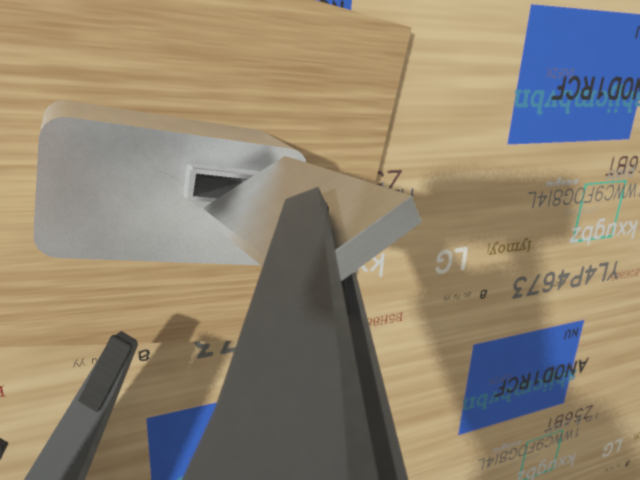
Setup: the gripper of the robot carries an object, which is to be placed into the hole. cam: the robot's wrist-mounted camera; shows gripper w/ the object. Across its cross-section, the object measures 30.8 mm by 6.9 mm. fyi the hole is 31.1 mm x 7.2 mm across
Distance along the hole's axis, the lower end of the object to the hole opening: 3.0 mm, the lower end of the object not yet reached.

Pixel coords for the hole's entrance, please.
(243, 189)
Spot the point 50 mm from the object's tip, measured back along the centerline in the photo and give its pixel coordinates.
(323, 229)
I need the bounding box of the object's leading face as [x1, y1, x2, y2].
[202, 155, 293, 226]
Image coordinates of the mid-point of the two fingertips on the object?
(320, 226)
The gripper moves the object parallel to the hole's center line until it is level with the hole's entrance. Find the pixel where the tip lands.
(246, 188)
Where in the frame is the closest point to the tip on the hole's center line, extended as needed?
(246, 192)
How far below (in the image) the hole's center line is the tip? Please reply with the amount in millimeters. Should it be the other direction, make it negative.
-0.5
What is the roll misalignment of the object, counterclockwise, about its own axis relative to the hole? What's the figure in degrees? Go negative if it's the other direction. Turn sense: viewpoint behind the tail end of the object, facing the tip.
37.4
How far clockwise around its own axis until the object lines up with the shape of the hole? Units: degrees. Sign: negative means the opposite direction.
37.4
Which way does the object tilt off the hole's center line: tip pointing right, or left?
left
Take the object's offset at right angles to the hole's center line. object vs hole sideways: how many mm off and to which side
1.1 mm, right
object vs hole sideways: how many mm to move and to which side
1.1 mm, left
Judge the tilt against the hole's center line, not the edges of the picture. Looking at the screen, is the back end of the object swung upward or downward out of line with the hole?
upward
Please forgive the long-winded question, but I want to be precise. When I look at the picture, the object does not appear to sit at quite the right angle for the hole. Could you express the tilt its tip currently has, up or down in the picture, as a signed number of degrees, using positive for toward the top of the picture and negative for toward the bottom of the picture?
-4.7°
